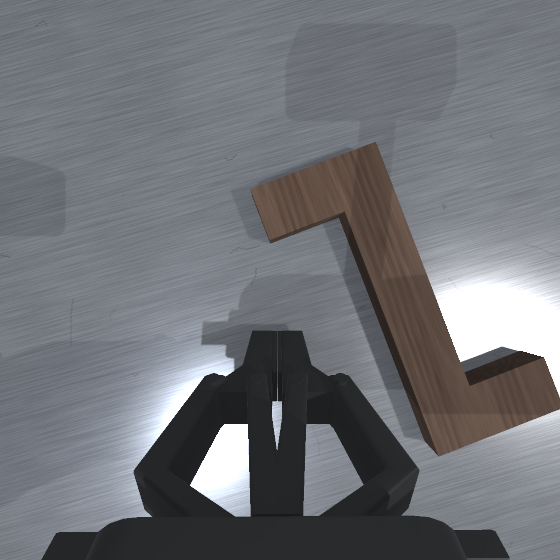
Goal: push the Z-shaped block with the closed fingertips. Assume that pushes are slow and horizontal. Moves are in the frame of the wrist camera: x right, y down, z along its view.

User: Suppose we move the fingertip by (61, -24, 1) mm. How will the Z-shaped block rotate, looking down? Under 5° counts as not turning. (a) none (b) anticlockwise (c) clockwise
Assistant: a

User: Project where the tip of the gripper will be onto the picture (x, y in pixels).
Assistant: (412, 291)

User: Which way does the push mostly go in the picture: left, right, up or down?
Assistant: right

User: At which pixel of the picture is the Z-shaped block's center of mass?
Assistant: (401, 297)
